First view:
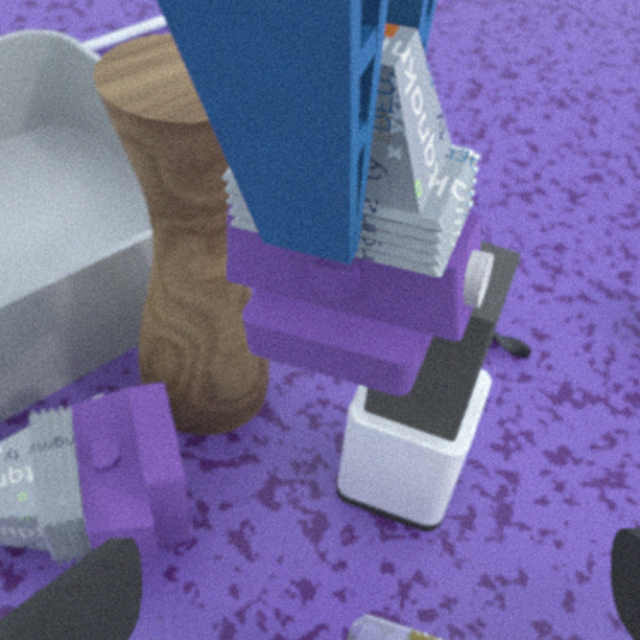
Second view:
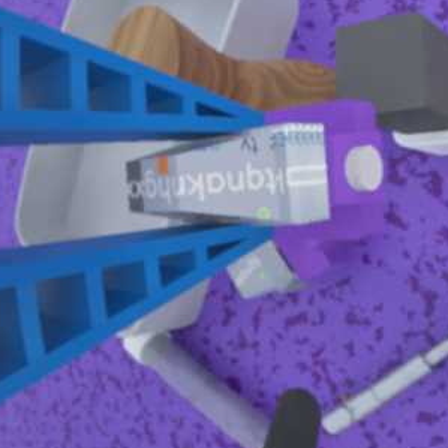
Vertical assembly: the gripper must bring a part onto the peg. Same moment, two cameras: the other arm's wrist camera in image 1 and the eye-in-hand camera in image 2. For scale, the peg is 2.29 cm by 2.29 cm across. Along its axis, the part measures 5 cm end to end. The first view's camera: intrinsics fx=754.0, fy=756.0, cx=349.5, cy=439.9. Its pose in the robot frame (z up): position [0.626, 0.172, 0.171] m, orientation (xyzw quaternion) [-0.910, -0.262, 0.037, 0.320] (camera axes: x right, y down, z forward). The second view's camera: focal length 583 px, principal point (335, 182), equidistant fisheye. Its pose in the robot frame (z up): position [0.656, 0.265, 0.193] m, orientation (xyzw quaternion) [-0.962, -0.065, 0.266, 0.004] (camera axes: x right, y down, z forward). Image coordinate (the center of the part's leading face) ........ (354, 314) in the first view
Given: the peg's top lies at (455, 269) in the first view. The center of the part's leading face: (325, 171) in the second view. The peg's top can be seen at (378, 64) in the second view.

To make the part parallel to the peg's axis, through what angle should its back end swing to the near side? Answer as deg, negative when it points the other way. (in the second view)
3
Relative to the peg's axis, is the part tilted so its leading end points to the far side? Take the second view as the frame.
No
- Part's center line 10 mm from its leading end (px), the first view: (353, 274)
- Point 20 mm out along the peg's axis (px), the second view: (334, 43)
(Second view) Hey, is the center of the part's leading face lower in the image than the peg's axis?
Yes
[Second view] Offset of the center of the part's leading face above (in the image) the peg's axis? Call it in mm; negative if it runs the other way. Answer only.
-28
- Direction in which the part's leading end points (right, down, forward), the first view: [0.01, 0.55, 0.83]
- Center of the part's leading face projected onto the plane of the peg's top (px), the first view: (352, 326)
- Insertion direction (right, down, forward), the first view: [-0.10, 0.60, 0.79]
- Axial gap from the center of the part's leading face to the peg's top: 3 mm
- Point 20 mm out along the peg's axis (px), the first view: (479, 182)
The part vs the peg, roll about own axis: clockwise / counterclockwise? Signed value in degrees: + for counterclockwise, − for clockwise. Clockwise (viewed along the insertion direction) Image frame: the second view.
0
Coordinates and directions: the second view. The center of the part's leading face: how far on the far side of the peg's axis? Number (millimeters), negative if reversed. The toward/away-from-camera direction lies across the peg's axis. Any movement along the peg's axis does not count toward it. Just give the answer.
4
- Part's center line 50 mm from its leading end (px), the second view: (152, 185)
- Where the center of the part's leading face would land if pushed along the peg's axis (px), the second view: (332, 172)
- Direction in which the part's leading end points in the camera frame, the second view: [0.58, -0.06, 0.81]
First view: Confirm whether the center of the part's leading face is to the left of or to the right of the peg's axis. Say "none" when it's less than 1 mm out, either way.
Left
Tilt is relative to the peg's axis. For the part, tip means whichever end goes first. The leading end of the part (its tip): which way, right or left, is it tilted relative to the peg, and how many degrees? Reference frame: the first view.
Right, 6°
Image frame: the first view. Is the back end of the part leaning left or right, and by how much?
Left, 6°
